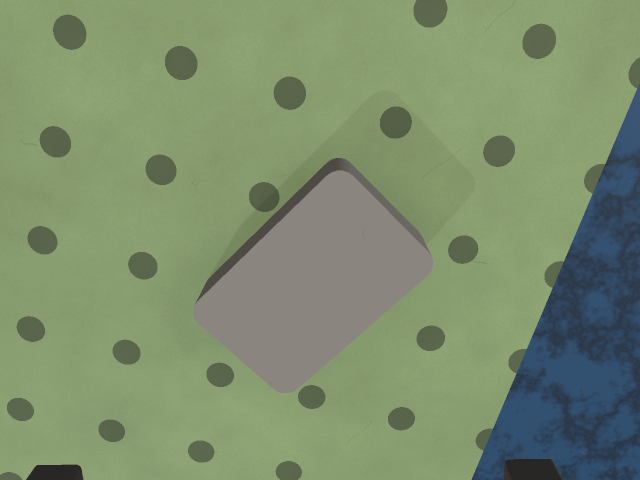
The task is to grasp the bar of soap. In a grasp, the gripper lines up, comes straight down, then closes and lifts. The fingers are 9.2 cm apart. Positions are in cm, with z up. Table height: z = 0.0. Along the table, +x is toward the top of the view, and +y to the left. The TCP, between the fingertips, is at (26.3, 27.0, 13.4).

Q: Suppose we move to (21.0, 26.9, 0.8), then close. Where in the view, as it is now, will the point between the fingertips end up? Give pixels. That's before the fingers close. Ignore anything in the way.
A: (313, 379)

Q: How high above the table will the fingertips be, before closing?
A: 0.8 cm

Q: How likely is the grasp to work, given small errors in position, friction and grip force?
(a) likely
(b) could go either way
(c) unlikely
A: c
